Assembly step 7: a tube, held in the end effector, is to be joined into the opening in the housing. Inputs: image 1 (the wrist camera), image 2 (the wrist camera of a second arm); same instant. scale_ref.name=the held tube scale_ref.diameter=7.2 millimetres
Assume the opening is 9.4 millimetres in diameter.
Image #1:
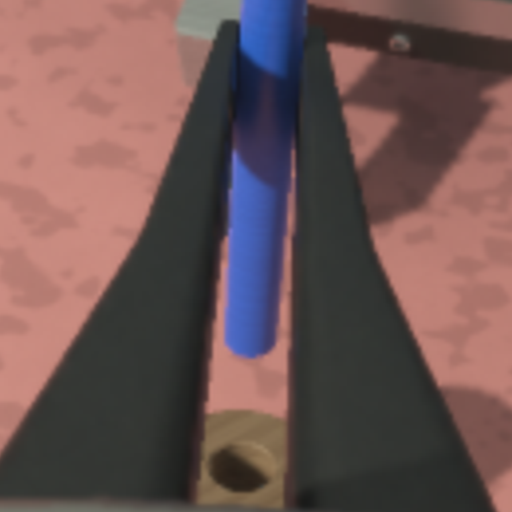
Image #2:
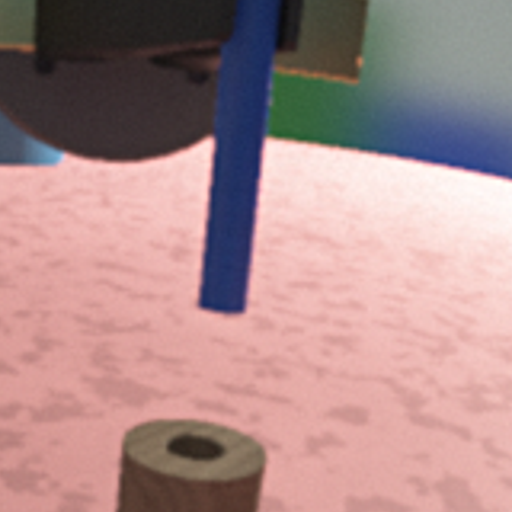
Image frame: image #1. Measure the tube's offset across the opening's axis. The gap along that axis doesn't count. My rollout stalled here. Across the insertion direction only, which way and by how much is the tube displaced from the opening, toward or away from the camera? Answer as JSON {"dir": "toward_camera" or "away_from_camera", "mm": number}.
{"dir": "away_from_camera", "mm": 4}

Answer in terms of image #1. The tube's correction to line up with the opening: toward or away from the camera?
Toward

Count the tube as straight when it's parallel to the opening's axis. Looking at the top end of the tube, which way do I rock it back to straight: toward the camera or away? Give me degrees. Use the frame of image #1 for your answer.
Away from the camera, 3°

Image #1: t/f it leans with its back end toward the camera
true

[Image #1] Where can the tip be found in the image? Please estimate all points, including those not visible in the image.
(250, 338)

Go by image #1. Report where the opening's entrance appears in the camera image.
(241, 466)

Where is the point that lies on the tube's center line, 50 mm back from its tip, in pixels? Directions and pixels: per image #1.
(270, 53)

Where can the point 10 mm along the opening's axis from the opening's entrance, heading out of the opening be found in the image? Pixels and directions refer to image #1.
(244, 426)

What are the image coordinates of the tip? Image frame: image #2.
(221, 308)

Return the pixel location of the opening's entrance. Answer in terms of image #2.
(195, 447)

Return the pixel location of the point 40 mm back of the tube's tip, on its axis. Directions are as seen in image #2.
(249, 35)

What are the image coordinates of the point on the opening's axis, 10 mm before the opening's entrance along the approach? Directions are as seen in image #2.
(202, 388)

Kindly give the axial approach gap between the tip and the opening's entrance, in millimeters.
24 mm

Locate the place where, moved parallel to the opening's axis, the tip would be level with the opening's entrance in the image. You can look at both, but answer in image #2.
(202, 459)

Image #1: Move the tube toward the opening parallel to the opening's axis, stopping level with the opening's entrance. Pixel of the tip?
(243, 444)

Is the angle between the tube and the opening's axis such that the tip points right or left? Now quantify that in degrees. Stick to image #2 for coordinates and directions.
right, 1°

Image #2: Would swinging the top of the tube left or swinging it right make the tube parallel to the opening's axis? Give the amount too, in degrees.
right, 1°
